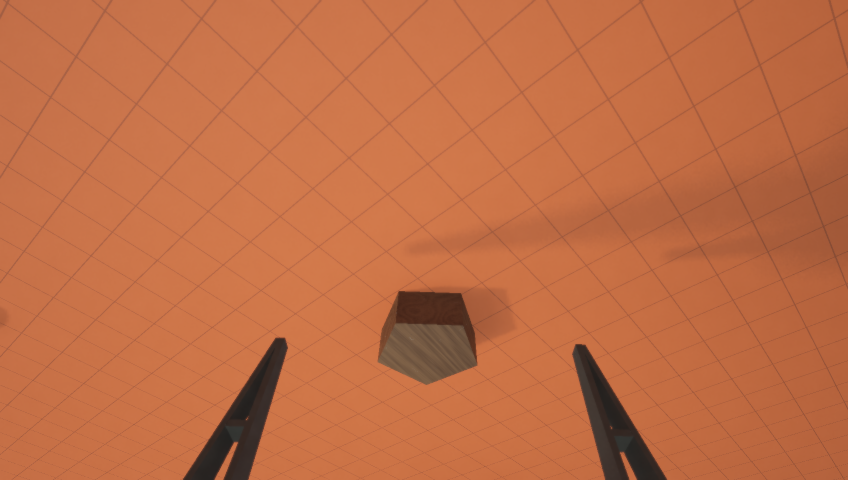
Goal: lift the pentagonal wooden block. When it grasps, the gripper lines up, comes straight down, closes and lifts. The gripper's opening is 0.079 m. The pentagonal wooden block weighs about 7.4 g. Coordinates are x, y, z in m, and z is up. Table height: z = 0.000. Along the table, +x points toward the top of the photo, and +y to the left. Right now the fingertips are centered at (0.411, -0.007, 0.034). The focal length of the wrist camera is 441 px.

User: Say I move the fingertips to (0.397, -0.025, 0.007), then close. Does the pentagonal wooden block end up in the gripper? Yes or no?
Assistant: No
